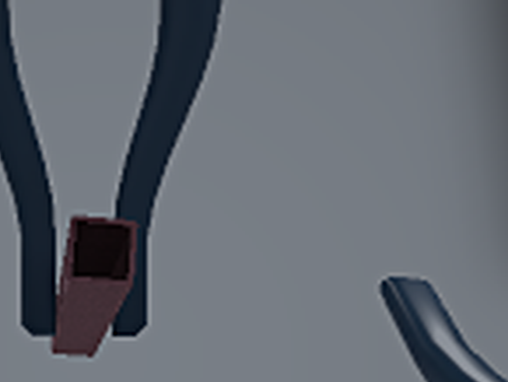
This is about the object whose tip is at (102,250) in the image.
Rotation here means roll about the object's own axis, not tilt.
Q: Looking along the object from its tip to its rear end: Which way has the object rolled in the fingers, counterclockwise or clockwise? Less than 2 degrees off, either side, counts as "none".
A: clockwise
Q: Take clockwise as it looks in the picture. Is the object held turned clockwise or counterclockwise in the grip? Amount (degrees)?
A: clockwise, 5 degrees
